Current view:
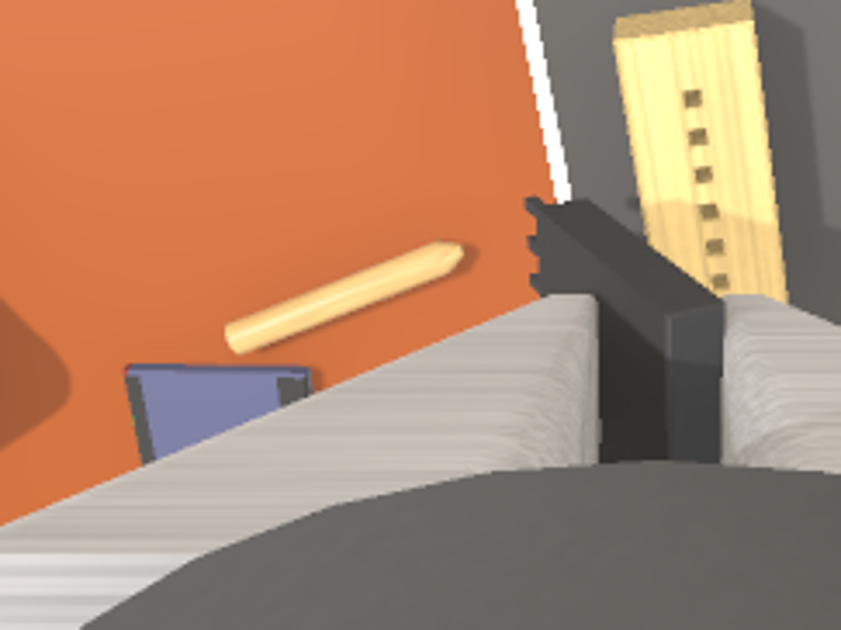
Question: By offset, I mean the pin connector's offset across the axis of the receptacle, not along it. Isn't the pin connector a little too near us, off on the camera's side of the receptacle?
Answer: No
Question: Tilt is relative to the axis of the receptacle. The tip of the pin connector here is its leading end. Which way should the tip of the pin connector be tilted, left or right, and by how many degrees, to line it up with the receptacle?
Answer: Right, 26 degrees
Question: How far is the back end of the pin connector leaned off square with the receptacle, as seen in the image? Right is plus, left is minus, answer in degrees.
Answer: 26°
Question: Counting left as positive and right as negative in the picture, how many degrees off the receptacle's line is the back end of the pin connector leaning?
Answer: -26°
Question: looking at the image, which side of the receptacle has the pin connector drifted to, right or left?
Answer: left
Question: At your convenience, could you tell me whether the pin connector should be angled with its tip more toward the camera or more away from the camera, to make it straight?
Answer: Toward
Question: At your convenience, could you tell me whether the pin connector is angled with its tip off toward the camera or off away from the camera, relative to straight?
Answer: Away
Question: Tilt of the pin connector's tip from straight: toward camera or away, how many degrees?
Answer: Away, 7°
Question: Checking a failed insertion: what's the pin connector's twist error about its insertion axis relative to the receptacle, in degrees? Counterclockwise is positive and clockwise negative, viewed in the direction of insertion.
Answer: -9°
